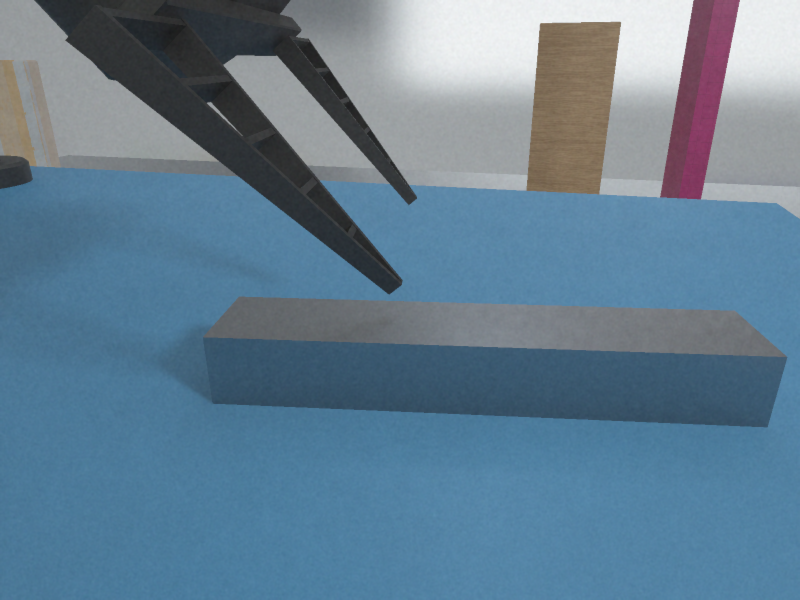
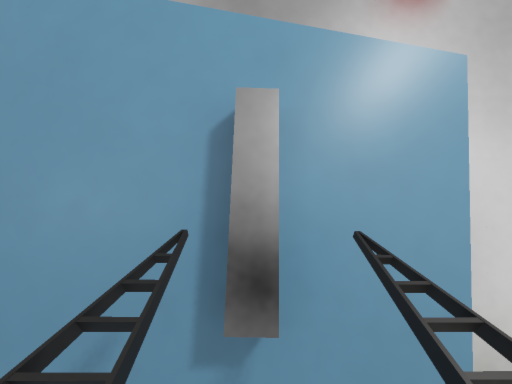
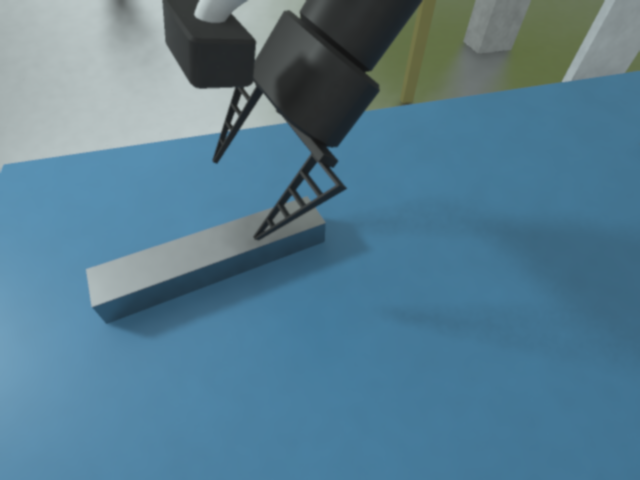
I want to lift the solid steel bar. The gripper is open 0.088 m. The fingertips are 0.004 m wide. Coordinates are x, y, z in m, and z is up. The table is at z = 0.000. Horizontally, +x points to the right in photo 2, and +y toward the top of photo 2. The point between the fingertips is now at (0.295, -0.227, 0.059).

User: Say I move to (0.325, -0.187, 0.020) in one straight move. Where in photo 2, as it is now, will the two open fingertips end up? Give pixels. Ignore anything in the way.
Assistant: (246, 178) and (359, 179)

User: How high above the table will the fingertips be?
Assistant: 0.020 m

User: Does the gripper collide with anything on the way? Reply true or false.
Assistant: true
